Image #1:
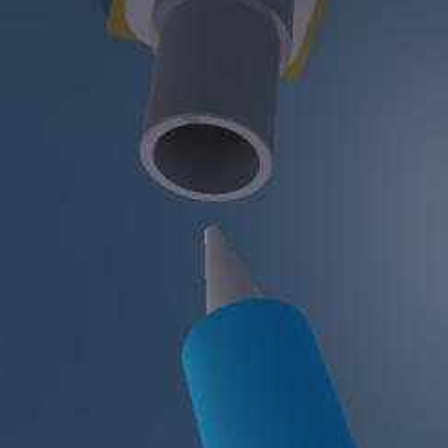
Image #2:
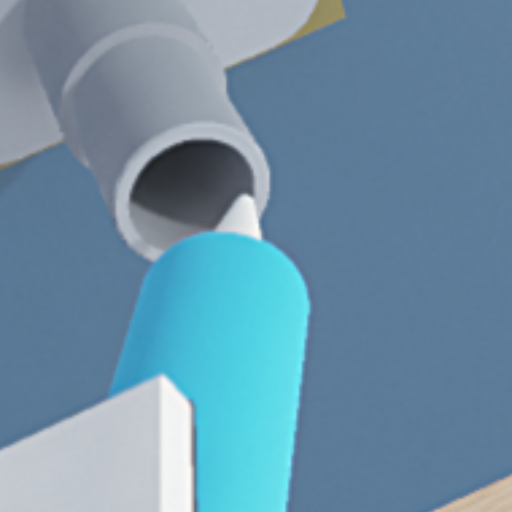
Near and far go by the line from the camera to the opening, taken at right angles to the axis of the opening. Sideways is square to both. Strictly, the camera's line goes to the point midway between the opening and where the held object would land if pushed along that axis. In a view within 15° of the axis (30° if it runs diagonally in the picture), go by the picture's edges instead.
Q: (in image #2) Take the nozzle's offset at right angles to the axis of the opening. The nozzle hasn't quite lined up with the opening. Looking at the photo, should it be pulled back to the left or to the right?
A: It should be pulled back to the left.
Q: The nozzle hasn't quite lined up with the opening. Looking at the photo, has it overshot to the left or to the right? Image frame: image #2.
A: It has overshot to the right.
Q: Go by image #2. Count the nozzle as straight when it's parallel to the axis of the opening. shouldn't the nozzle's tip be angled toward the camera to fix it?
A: yes
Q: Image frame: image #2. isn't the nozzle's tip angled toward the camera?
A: no
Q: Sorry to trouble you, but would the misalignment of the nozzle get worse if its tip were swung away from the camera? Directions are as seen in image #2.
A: Yes
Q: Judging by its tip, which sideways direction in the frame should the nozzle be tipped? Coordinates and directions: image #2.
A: Left
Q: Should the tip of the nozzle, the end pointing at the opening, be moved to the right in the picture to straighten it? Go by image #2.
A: No
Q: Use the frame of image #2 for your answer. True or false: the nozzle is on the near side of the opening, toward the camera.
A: True
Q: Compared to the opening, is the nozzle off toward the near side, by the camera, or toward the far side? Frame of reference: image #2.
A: Toward the near side, 2.1 mm.
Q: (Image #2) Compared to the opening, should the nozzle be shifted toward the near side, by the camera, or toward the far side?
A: Toward the far side, 2.1 mm.
